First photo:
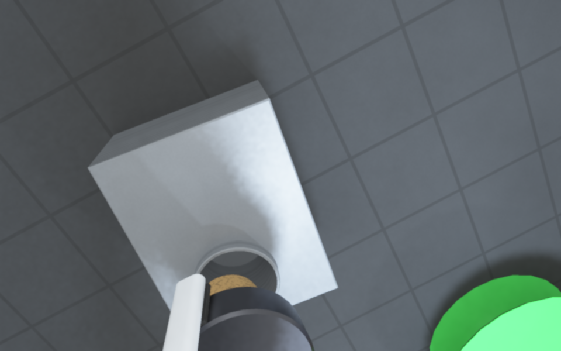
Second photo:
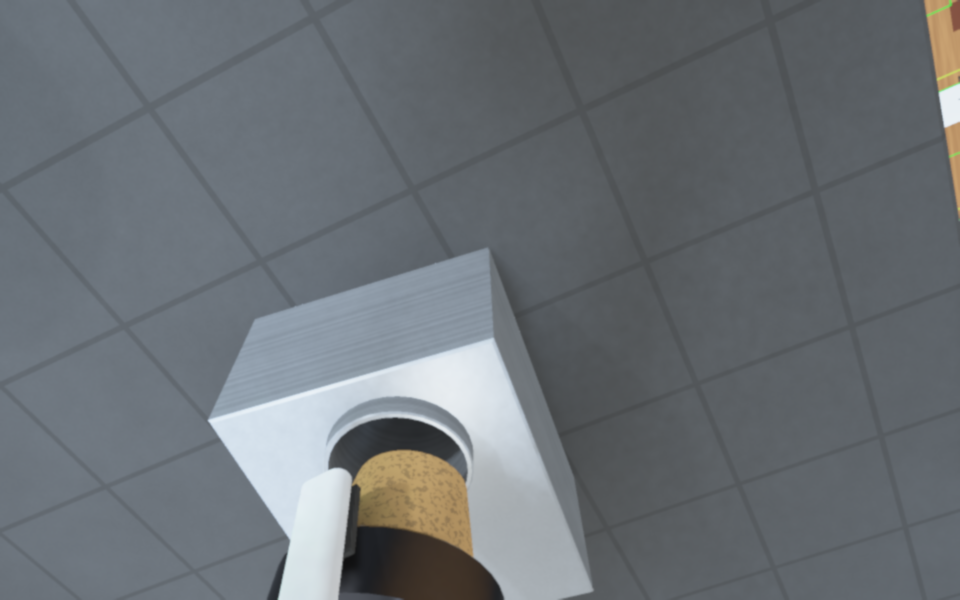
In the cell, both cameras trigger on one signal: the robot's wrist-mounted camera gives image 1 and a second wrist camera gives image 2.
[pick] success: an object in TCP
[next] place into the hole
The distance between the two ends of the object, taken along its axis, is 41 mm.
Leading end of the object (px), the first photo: (228, 303)
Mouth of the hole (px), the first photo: (237, 285)
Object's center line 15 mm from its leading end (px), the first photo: (234, 325)
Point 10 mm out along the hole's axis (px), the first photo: (238, 301)
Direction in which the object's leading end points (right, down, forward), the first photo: [-0.24, -0.26, 0.94]
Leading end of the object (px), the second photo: (412, 488)
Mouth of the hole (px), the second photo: (398, 471)
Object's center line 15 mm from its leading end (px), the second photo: (400, 545)
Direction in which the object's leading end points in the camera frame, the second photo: [0.08, -0.59, 0.80]
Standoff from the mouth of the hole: 7.9 mm
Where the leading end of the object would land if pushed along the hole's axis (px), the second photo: (414, 464)
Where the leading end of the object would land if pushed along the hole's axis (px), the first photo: (228, 291)
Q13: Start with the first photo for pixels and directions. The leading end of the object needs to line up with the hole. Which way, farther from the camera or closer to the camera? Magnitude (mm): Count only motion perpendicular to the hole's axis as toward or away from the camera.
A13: 2.3 mm closer
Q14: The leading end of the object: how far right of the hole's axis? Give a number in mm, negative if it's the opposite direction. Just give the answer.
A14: -3.9
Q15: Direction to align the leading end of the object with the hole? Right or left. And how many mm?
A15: 3.9 mm right
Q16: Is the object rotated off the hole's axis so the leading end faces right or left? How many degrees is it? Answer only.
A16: 5.7° left
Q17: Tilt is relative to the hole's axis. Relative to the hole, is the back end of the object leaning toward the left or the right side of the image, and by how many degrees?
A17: Toward the right side, 5.7 degrees
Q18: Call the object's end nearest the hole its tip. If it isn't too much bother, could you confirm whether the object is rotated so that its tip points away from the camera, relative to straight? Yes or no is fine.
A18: Yes
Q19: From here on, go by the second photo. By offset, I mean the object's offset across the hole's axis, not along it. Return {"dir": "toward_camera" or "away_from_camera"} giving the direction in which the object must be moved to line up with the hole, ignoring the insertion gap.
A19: {"dir": "away_from_camera"}
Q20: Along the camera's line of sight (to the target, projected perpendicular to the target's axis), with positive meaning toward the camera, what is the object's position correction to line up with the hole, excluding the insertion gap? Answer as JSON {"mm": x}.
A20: {"mm": -2.8}
